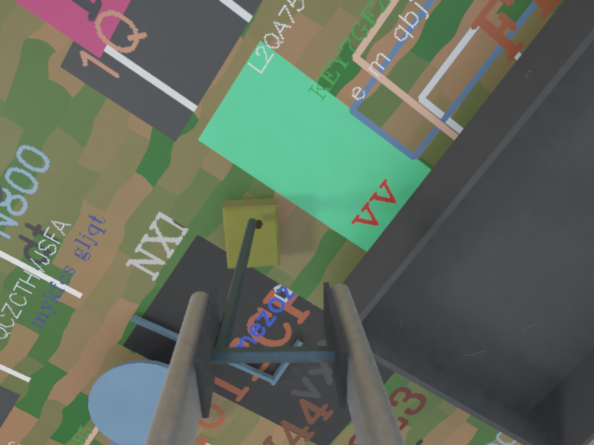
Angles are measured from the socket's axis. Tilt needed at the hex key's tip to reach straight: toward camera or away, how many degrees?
Away, 6°
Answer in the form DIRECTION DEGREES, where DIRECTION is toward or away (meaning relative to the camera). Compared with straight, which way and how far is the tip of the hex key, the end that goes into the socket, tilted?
toward 6
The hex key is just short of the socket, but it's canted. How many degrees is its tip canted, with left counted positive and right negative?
-3°
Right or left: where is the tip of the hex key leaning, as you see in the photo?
right
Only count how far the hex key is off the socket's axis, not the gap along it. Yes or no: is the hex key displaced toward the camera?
Yes
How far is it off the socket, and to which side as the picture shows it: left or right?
2.3 mm to the left
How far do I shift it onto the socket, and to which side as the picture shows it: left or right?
2.3 mm to the right
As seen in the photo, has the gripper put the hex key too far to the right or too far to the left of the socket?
It has put it too far to the left.
